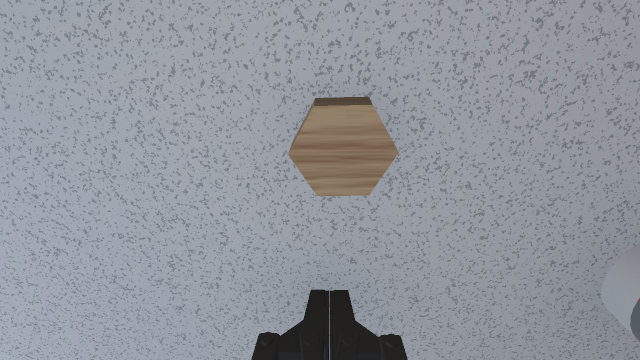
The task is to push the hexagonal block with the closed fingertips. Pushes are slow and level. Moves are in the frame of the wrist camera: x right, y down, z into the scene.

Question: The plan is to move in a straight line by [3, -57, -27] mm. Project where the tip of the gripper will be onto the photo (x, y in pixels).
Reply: [339, 174]

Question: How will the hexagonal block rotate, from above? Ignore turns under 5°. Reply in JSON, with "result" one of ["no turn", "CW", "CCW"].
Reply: {"result": "no turn"}

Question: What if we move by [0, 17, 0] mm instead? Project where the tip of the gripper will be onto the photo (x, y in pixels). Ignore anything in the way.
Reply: [329, 342]
